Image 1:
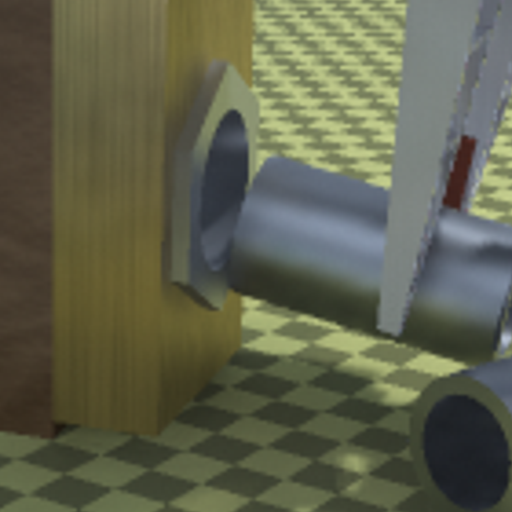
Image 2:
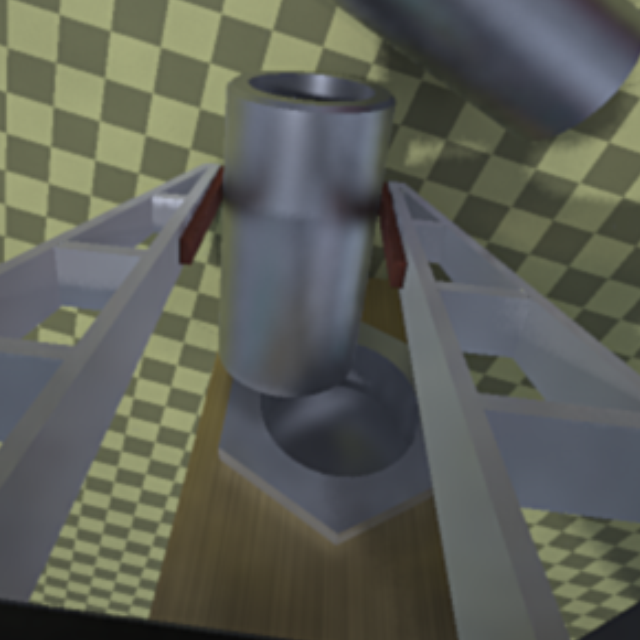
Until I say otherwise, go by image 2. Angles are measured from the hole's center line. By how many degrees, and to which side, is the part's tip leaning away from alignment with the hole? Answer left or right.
2 degrees, left

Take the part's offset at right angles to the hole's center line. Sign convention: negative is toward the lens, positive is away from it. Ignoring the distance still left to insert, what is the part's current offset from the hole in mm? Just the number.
12.4

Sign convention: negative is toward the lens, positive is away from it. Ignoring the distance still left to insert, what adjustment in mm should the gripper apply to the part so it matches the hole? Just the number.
-12.4

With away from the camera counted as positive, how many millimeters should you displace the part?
-12.4 mm

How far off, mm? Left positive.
15.0 mm

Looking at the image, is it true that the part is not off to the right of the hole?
Yes

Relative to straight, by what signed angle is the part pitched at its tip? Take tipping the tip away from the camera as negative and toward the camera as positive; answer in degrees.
+9°

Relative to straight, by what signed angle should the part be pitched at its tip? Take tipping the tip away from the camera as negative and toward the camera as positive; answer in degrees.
-9°
